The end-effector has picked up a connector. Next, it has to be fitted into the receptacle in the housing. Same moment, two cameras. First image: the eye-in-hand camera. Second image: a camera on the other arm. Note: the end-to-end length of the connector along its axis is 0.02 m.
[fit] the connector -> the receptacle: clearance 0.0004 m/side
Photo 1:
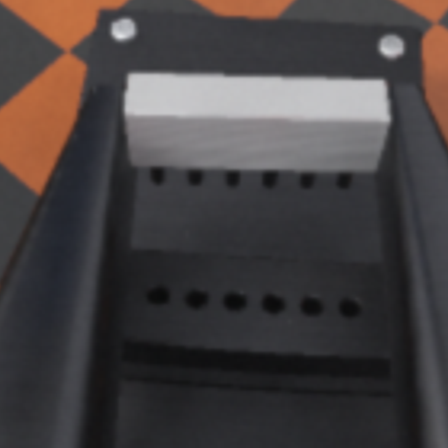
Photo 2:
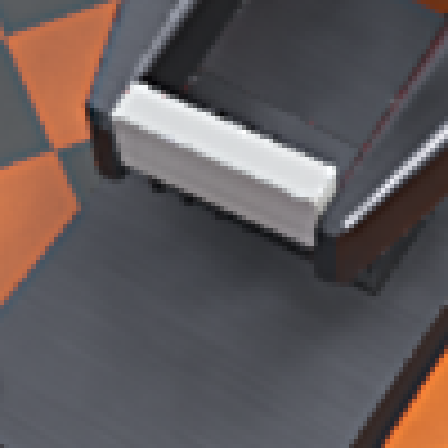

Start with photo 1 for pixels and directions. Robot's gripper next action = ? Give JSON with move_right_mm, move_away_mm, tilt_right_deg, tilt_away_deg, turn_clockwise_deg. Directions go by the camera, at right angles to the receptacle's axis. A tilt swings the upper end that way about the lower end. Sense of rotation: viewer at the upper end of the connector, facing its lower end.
{"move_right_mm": 1.1, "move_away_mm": -16.2, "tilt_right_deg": -1, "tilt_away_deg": 0, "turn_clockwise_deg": 4}
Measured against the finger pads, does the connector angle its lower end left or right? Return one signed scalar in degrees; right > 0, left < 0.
-3
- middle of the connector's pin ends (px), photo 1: [251, 181]
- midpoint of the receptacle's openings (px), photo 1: [254, 302]
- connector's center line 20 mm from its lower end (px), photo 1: [258, 98]
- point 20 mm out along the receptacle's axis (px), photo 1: [258, 234]
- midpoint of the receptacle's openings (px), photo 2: [284, 153]
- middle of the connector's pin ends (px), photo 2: [234, 221]
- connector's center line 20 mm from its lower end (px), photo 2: [222, 142]
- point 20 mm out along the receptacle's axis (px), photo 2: [281, 74]
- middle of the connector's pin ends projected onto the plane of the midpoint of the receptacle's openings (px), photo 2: [235, 235]
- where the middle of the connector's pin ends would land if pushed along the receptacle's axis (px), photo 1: [250, 196]
